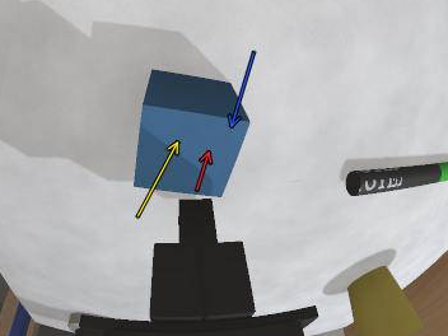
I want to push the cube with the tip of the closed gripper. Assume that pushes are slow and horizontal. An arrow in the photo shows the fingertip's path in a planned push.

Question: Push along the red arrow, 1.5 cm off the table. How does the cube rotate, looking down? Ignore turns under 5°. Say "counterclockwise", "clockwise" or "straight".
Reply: counterclockwise
